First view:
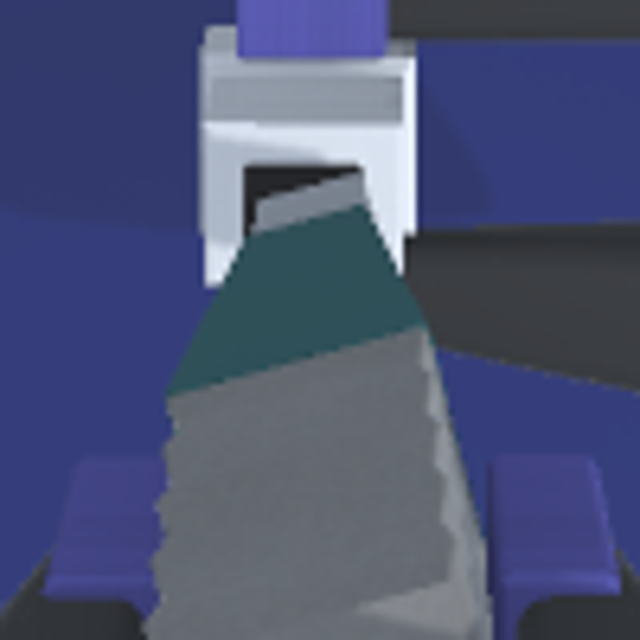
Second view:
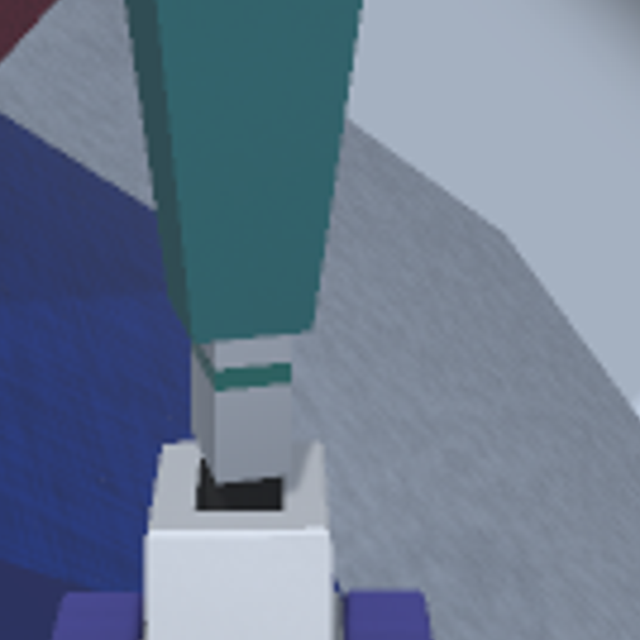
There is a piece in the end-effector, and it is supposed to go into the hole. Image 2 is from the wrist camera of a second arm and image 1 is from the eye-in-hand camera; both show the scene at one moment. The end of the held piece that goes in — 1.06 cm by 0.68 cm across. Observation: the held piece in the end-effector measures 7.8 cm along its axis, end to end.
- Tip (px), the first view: [317, 219]
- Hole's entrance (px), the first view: [303, 205]
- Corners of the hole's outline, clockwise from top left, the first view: [242, 164], [363, 164], [364, 246], [242, 245]
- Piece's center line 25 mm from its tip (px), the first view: [322, 341]
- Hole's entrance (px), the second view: [240, 483]
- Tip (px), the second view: [239, 454]
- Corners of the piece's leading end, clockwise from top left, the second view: [193, 435], [260, 427], [288, 475], [217, 484]
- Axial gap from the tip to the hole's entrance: 3.1 mm
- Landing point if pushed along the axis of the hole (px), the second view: [239, 490]
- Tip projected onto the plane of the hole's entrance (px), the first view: [318, 205]
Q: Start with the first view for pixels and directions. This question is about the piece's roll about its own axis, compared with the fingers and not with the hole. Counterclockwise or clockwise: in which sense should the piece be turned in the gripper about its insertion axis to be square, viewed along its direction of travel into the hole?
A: Clockwise
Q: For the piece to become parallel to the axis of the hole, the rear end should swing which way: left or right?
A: Left
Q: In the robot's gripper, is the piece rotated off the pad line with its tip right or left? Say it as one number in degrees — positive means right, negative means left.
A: -2.5
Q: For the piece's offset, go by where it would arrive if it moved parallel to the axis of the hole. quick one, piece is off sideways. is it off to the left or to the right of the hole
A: to the right
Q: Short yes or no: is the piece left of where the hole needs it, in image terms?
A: No
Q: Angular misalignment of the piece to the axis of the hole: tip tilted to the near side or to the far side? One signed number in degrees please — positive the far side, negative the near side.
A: 0.3
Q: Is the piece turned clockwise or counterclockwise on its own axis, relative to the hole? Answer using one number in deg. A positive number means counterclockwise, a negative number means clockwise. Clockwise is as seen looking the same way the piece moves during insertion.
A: 14.7
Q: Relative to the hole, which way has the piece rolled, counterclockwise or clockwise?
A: Counterclockwise
